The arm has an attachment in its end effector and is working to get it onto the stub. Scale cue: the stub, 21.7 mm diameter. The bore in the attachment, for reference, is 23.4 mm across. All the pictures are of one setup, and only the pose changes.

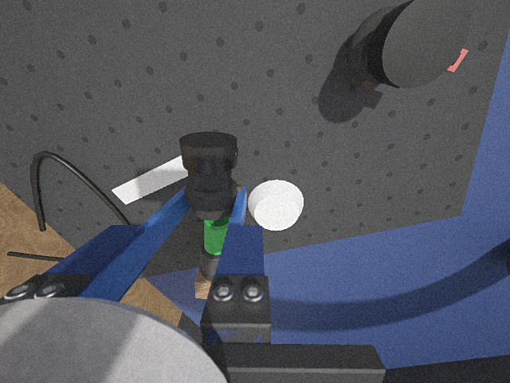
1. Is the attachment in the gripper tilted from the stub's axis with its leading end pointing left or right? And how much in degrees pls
right, 4.1 degrees
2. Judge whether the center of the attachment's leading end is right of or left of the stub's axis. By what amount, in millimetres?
left, 3.5 mm

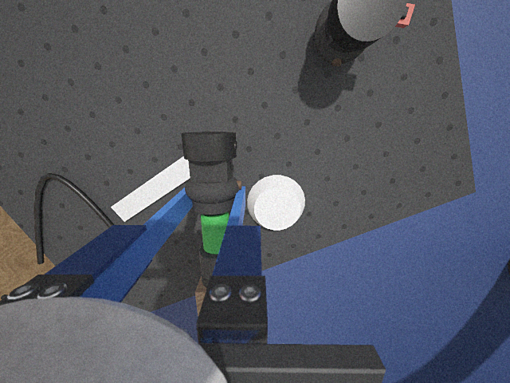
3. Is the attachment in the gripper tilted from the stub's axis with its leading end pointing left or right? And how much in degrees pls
0.0 degrees
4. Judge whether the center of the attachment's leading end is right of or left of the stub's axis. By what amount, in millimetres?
0.0 mm

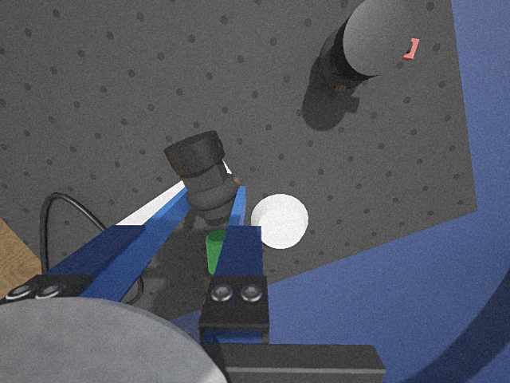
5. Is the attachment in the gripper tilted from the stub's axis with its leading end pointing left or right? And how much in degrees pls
right, 18.5 degrees
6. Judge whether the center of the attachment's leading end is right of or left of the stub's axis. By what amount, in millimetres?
right, 2.1 mm

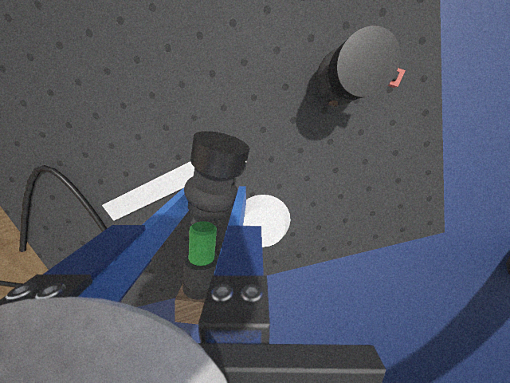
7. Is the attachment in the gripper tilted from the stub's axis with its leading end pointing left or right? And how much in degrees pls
left, 6.2 degrees
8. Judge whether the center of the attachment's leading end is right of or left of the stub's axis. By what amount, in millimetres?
right, 3.4 mm

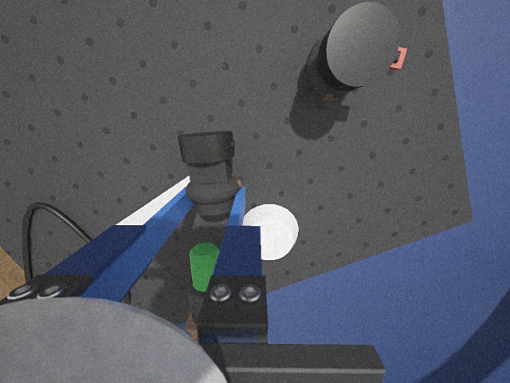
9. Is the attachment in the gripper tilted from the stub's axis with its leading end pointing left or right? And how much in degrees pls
right, 4.2 degrees
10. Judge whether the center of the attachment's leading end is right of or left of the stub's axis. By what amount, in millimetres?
right, 11.7 mm

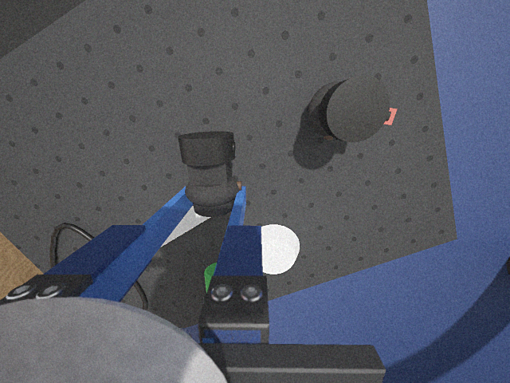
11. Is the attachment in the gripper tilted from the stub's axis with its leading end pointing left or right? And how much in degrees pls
right, 2.2 degrees
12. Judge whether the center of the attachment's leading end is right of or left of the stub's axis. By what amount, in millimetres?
right, 2.8 mm

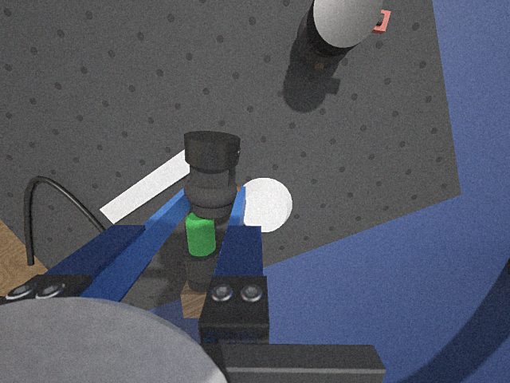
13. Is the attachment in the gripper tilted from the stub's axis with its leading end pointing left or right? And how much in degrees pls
left, 4.3 degrees
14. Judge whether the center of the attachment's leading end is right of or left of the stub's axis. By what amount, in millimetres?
right, 9.7 mm

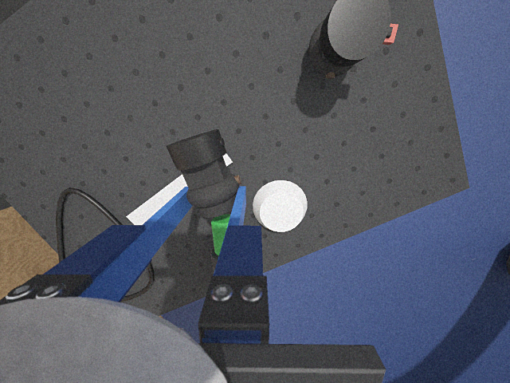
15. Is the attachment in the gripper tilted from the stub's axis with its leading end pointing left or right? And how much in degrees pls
right, 13.9 degrees
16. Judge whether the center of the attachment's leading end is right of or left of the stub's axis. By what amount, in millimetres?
left, 1.8 mm
